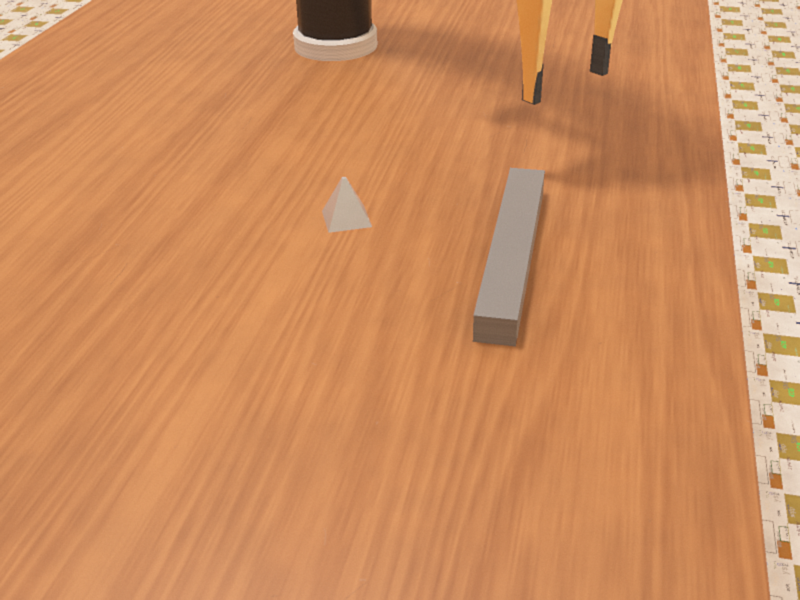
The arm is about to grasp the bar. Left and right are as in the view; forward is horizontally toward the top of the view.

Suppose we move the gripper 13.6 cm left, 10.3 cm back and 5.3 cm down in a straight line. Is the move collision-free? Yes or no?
Yes
